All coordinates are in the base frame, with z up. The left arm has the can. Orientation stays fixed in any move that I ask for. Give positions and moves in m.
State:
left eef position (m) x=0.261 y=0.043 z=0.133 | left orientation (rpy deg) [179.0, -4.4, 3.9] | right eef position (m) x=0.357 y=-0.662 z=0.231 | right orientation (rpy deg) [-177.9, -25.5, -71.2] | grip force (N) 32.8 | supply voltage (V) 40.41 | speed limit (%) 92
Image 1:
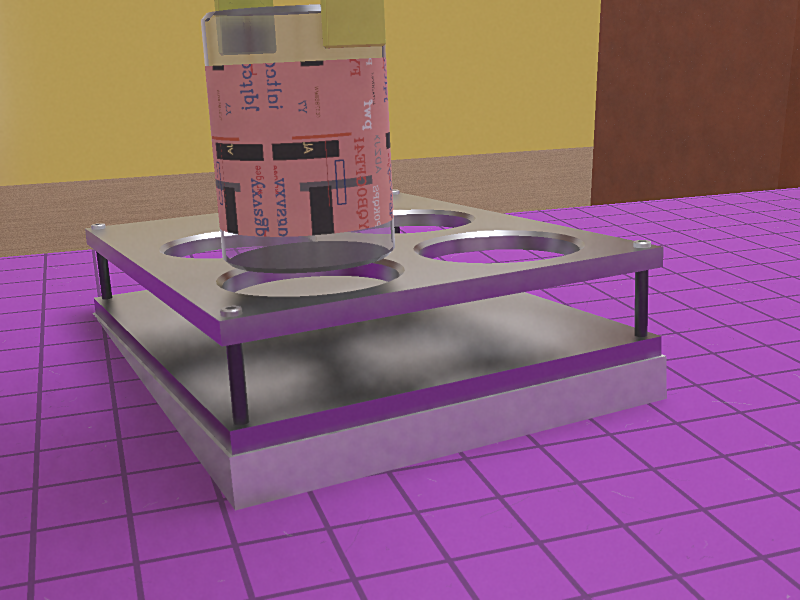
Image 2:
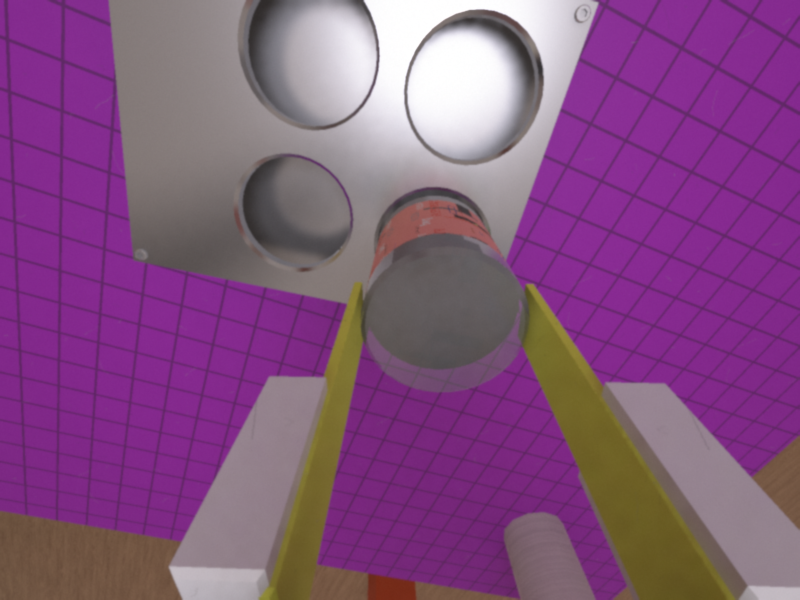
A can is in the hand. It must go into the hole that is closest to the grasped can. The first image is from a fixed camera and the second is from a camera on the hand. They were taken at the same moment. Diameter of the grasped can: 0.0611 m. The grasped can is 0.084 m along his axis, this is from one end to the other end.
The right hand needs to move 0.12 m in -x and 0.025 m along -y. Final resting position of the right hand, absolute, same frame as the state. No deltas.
x=0.237 y=-0.687 z=0.231
